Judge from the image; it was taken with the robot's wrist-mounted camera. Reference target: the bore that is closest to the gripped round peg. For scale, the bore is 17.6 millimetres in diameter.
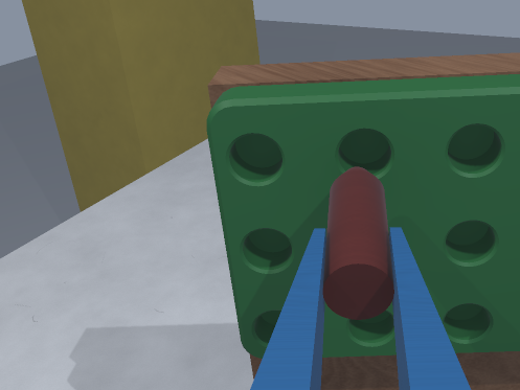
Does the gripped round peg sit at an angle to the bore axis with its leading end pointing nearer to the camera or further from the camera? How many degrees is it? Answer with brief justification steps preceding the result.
If it were straight, the gripped round peg would be seen about 28° from end-on
It's seen about 30° from end-on
Its tail end leans 30 - 28 = 2° further from the camera, so its leading end points nearer to the camera
Answer: nearer, 2°
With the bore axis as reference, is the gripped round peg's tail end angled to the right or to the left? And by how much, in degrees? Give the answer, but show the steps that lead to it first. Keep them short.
Leading end at [356, 178]
50 mm back along its center line: [358, 278]
If it were straight, that would be at [358, 273]
The difference has a component of 0.2 px to the left
At about 4.05 px/mm, that's 0.2 / 4.05 = 0.0 mm
Its tail end leans asin(0.0 / 50) = 0° that way
Answer: 0°
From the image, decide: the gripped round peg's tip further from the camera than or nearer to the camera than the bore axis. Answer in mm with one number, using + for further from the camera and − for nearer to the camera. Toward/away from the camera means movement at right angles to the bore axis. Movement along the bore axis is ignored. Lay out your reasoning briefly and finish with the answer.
Leading end at [356, 178], bore at [364, 155]
Gap along the axis ≈ 4.1 mm
Pushed straight in, it lands at [356, 172]
Its miss has a component of 16.6 px further from the camera
Scale that way ≈ 2.71 px/mm
Offset = 16.6 / 2.71 = 6.1 mm
Answer: 6.1
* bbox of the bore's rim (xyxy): [338, 131, 391, 179]
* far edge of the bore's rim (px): [365, 179]
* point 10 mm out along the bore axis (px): [365, 169]
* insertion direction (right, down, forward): [0.01, -0.41, 0.91]
